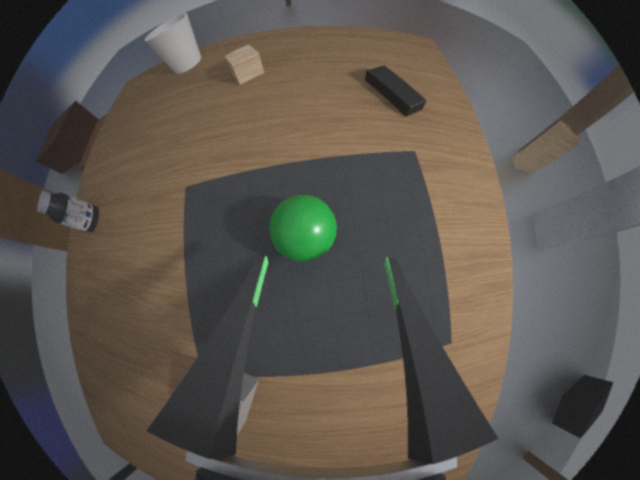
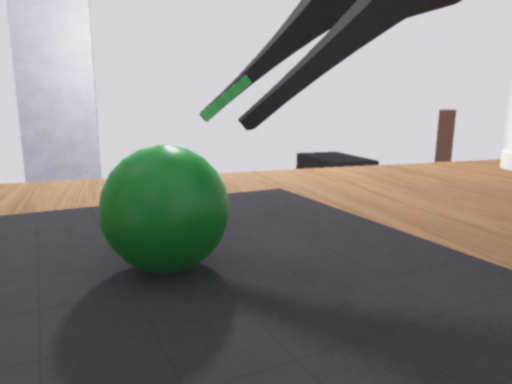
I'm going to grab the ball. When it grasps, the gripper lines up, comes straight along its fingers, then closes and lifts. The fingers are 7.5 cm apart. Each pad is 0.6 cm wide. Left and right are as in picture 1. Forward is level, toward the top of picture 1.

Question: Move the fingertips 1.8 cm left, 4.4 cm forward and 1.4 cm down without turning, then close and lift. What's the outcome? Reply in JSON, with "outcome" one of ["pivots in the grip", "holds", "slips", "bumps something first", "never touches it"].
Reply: {"outcome": "slips"}

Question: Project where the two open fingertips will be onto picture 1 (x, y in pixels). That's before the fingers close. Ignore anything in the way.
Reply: (251, 201) and (352, 201)

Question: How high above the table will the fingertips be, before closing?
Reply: 4.8 cm

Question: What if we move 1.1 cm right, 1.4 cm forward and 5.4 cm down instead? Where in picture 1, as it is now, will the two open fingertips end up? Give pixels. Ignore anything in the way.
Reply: (295, 248) and (380, 249)

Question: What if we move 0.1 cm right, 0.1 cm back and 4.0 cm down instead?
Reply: (281, 263) and (373, 265)

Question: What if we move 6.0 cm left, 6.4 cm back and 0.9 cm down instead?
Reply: (198, 341) and (293, 355)

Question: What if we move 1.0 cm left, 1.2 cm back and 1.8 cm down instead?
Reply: (260, 277) and (365, 279)

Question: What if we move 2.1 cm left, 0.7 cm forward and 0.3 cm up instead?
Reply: (236, 248) and (353, 250)

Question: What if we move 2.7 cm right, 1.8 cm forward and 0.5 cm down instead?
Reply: (309, 232) and (418, 233)

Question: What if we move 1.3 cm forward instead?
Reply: (267, 239) and (384, 241)
